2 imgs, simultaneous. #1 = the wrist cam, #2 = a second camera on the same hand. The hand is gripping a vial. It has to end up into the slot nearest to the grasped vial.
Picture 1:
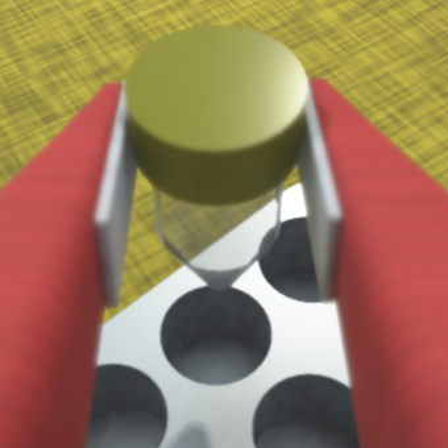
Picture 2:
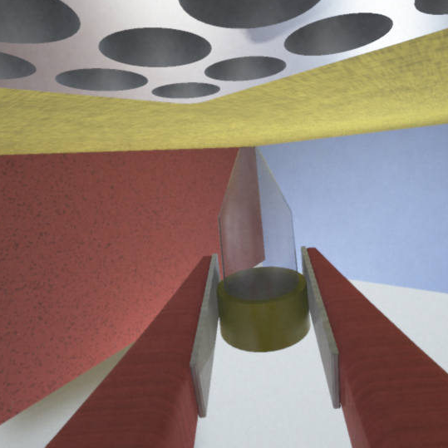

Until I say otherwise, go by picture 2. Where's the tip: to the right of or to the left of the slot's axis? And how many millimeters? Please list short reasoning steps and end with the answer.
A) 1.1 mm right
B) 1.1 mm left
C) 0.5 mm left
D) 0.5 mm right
Tip at (248, 147), slot at (245, 70)
Gap along the axis ≈ 22.7 mm
Pushed straight in, it lands at (241, 69)
Its miss has a component of 3.9 px to the left
Scale that way ≈ 3.41 px/mm
Offset = 3.9 / 3.41 = 1.1 mm
So: B

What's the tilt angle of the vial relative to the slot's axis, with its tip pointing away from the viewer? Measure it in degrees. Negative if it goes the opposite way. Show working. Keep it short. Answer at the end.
If it were straight, the vial would be seen about 88° from end-on
It's seen about 88° from end-on
Its back end leans 88 - 88 = 0°
So: 0

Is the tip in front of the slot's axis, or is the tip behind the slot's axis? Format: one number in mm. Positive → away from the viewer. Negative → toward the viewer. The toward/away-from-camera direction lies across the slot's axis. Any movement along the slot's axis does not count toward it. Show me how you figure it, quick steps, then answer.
Picture 2: tip at (248, 147), slot at (245, 70)
Picture 1: tip at (220, 278), slot at (216, 332)
Let g be the gap along the axis, d the offset away from picture 2's camera, and s the offset to the right in picture 2
s ≈ -1.1 mm
In picture 2 it looks 21.6 mm out along the axis: 0.96 g + 0.28 d = 21.6
In picture 1 it looks 10.1 mm out along the axis: 0.48 g + 0.88 d + 0.03 s = 10.1
Solving: g = 22.8 mm, d = -0.9 mm
So: -0.9
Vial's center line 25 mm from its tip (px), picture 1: (218, 196)
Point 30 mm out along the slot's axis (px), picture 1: (213, 253)
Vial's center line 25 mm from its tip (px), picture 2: (256, 234)
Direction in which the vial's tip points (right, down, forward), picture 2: [-0.09, -1.00, 0.03]
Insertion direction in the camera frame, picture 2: [-0.09, -1.00, 0.03]
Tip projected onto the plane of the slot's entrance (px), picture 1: (221, 336)

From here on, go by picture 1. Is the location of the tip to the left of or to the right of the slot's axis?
Right

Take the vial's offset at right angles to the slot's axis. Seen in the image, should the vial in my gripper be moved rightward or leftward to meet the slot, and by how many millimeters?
Leftward, 1.1 mm
